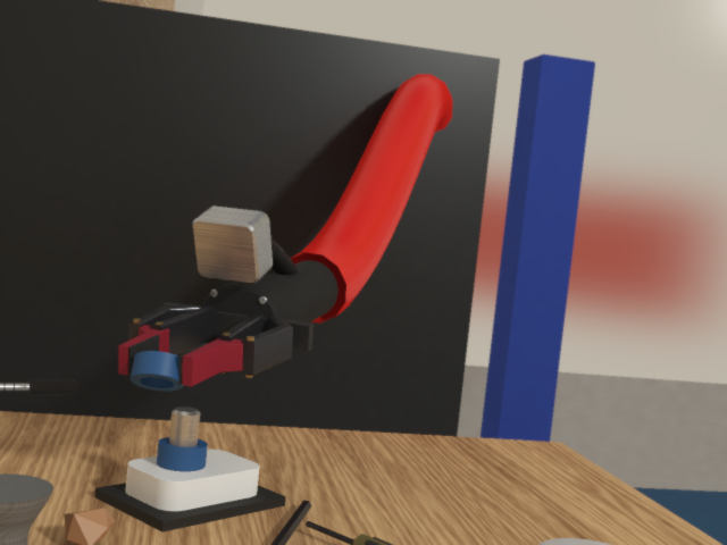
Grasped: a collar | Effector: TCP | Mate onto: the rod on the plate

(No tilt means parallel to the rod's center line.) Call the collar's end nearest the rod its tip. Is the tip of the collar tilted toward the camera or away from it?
toward
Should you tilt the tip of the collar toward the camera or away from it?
away
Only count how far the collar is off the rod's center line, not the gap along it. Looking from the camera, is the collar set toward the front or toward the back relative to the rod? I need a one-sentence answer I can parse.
It is set toward the front.
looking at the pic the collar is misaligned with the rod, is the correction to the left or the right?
to the right
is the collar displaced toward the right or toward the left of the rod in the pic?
toward the left
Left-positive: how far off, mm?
17.5 mm
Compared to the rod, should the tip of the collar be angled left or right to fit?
Right.
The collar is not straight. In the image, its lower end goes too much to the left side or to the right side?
left
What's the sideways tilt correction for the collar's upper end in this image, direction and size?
Left, 3°
